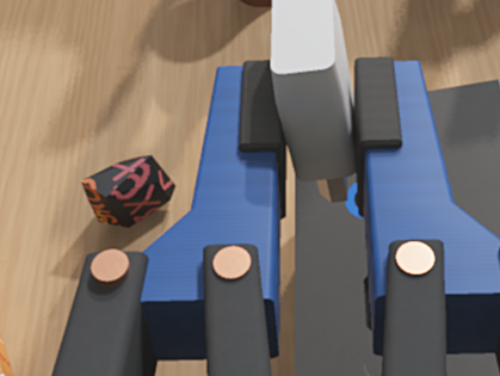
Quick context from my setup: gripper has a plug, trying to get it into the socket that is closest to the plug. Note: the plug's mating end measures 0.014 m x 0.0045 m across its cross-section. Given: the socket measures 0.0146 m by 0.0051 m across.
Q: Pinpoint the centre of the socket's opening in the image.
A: (377, 301)
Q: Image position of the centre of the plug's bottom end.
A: (333, 169)
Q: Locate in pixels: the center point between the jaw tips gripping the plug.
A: (319, 97)
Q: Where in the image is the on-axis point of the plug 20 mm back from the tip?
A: (315, 86)
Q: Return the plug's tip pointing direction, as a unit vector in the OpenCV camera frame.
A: [0.15, 0.70, 0.69]
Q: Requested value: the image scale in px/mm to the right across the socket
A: 5.2
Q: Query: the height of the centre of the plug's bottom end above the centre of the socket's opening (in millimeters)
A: 37.6
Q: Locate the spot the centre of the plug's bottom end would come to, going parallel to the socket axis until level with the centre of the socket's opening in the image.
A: (374, 289)
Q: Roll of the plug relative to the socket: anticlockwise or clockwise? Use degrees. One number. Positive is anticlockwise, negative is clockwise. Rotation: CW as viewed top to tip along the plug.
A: 0.0
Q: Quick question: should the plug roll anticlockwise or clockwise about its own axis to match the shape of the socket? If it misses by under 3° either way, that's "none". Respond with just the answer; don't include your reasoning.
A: none
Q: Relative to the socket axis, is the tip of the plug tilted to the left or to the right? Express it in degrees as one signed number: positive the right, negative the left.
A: -4.4
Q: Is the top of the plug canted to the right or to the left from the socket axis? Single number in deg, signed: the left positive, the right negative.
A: -4.4
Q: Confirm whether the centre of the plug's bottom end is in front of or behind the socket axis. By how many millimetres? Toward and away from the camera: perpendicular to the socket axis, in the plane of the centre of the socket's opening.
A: 2.7 mm behind
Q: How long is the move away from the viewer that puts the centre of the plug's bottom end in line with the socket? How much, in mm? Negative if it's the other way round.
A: -2.7
